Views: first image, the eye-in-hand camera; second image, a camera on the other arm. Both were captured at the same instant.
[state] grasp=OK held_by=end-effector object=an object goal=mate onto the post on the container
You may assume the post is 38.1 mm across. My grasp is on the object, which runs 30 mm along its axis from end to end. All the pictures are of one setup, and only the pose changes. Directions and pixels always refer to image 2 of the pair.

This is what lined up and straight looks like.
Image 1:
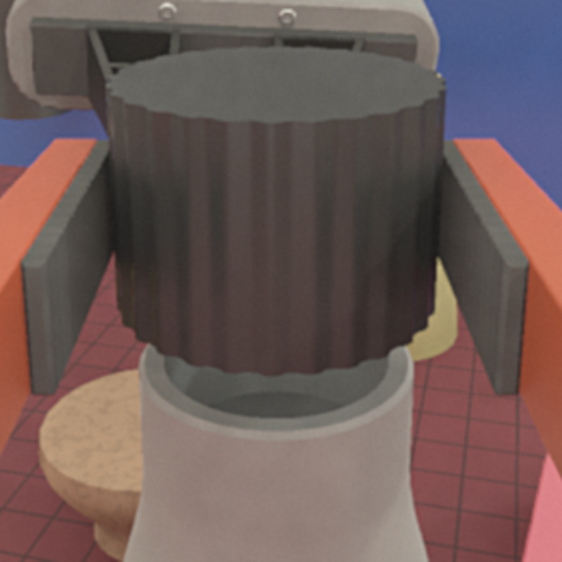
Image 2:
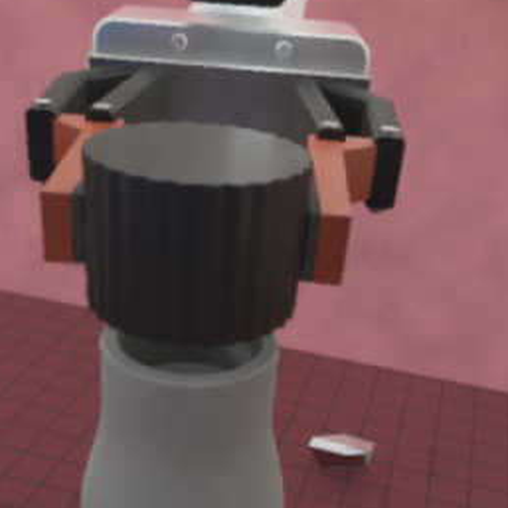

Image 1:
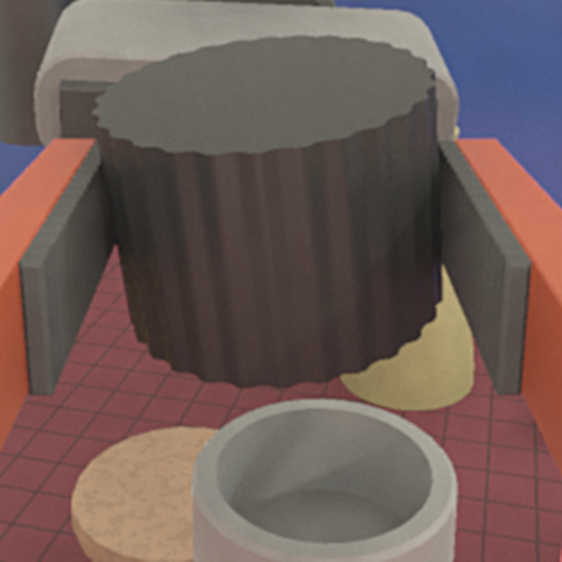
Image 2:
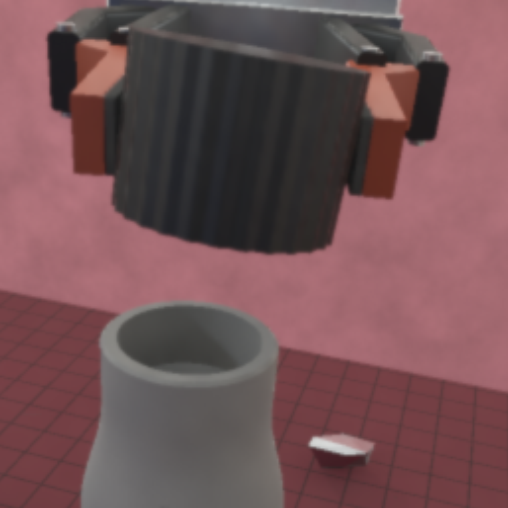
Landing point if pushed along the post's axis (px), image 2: (215, 343)
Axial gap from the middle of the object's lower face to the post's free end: 27.2 mm

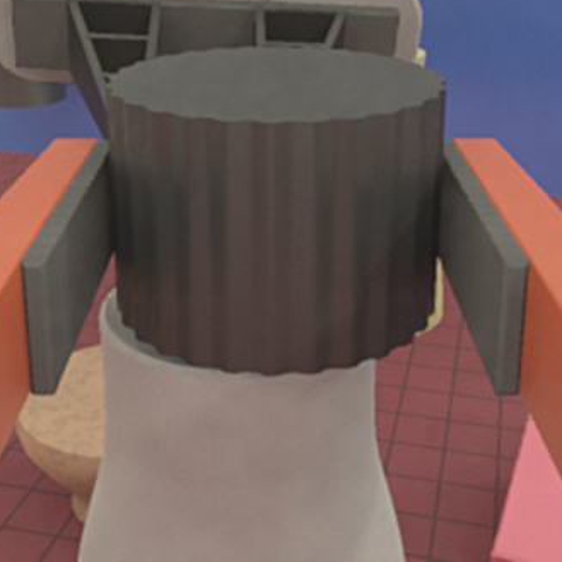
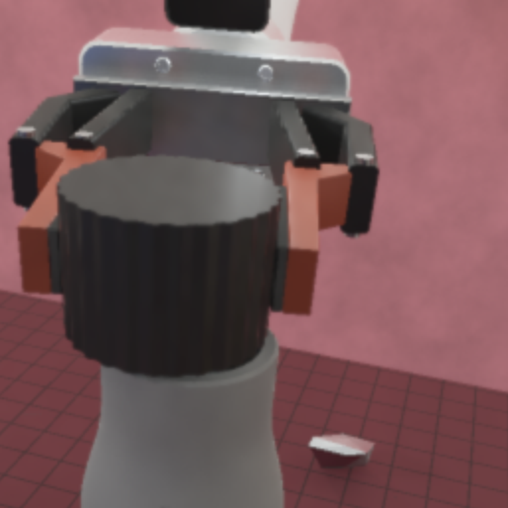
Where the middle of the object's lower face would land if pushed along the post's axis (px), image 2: (166, 333)
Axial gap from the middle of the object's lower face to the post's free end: 1.7 mm

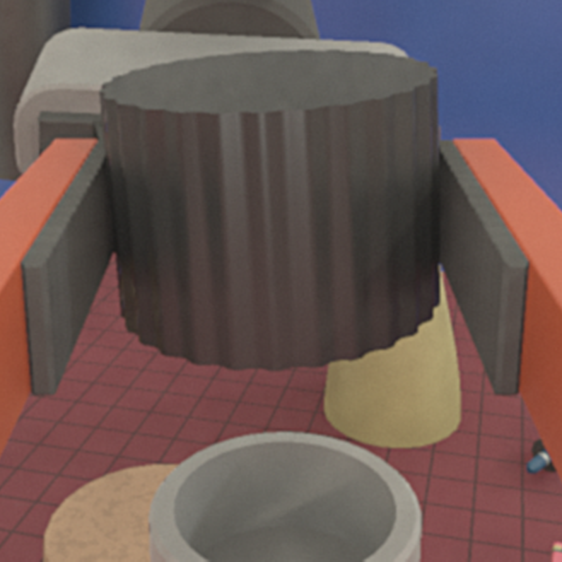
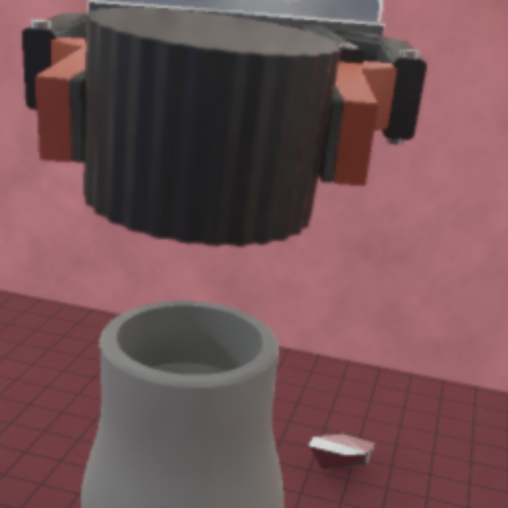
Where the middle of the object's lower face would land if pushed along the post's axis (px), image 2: (192, 343)
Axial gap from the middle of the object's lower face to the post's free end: 30.3 mm

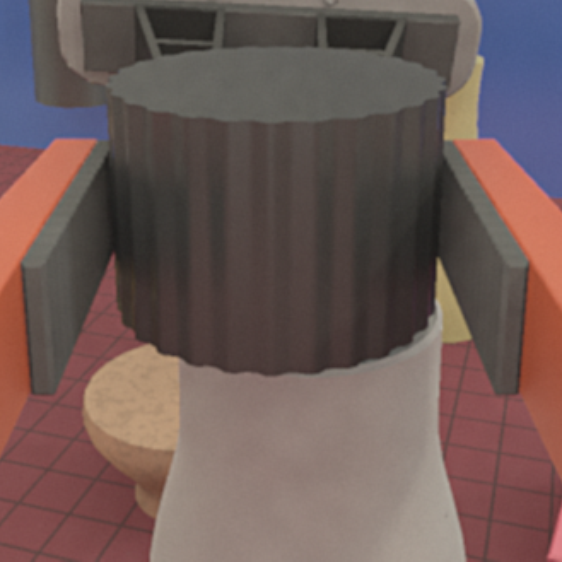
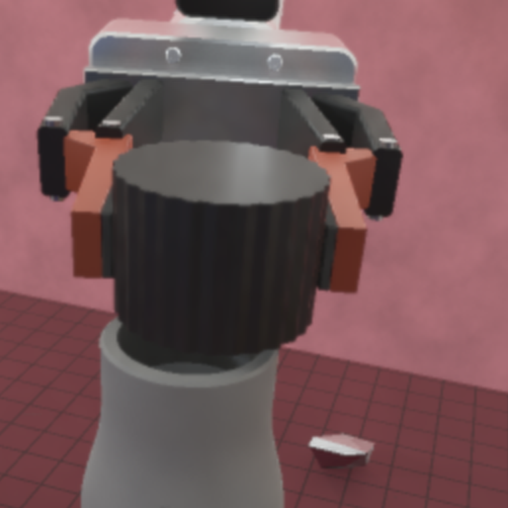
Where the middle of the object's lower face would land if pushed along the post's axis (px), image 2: (212, 325)
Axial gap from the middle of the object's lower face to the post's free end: 4.4 mm
